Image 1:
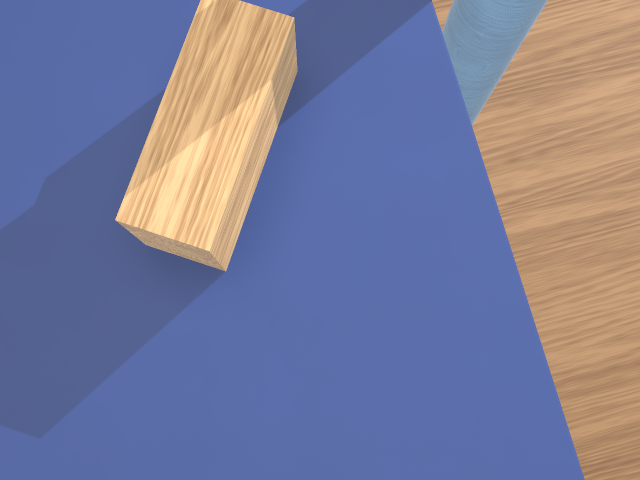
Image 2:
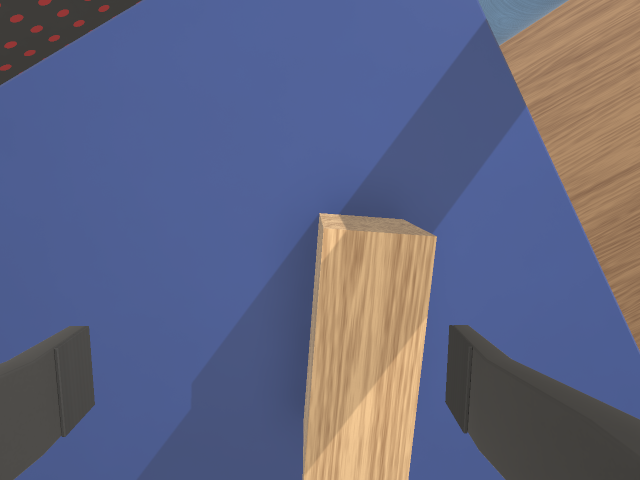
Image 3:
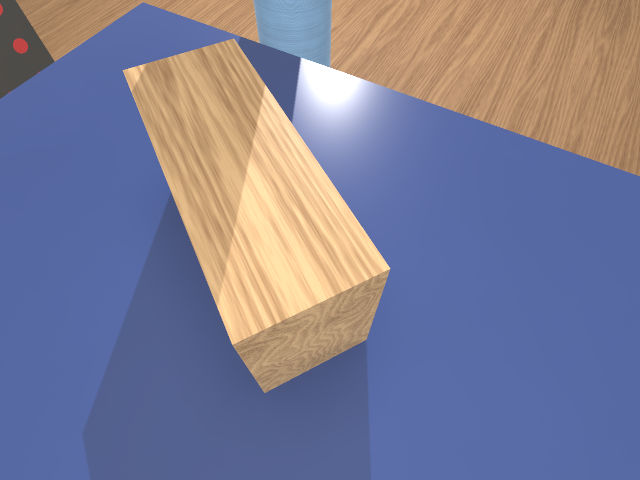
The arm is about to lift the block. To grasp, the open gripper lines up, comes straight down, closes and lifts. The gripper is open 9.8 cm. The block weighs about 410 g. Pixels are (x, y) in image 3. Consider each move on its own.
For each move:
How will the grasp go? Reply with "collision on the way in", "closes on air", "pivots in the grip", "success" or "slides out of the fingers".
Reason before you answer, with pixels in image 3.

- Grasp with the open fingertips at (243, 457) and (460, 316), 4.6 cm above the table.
Way in: clear.
Between the pads: nothing. They close 1.0 cm to the side of it.
Answer: closes on air

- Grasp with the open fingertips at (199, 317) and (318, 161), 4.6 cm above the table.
Way in: clear.
The fingers overlap it by 3.5 cm from their tips.
Width at the pads: 8.0 cm
Once gripped, the pads press on it about 20° from head-on.
Weight: about 410 g
Center of mass: (248, 209), 1.9 cm horizontally from the middle of where it's gripped
That's more twist than the pads can resist.
Answer: pivots in the grip

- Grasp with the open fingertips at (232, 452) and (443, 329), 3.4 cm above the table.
Way in: clear.
Between the pads: nothing. They close 0.8 cm to the side of it.
Answer: closes on air

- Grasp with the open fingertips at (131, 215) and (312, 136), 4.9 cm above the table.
Way in: clear.
The fingers overlap it by 3.1 cm from their tips.
Width at the pads: 5.7 cm
Once gripped, the pads press on it head-on.
Weight: about 410 g
Center of mass: (248, 209), 1.9 cm horizontally from the middle of where it's gripped
The pads can hold that.
Answer: success

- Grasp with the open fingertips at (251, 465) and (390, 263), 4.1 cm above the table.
Way in: clear.
The fingers overlap it by 4.0 cm from their tips.
They meet a corner or a slope.
That's too steep for friction to hold.
Answer: slides out of the fingers

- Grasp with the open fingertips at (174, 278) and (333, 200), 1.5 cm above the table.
Way in: clear.
The fingers overlap it by 6.6 cm from their tips.
Width at the pads: 5.8 cm
Once gripped, the pads press on it head-on.
Weight: about 410 g
Center of mass: (248, 209), 0.1 cm horizontally from the middle of where it's gripped
The pads can hold that.
Answer: success
